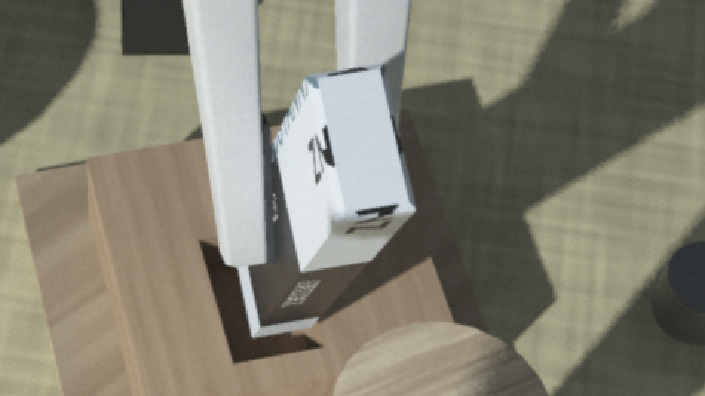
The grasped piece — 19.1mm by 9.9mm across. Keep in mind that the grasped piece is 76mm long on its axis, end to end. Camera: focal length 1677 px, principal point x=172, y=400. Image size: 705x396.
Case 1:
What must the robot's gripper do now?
Tilt the grasped piece's upper end 7° to the left and 18° further from the camera, pivoting on its tip. Then push it straight in.
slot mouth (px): x=260, y=292
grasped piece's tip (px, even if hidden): x=269, y=278
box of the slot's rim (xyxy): [198, 224, 325, 364]
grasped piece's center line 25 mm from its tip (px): x=293, y=241
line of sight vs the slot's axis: 32°
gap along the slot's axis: 0.0043 m
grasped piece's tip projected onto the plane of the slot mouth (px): x=267, y=292
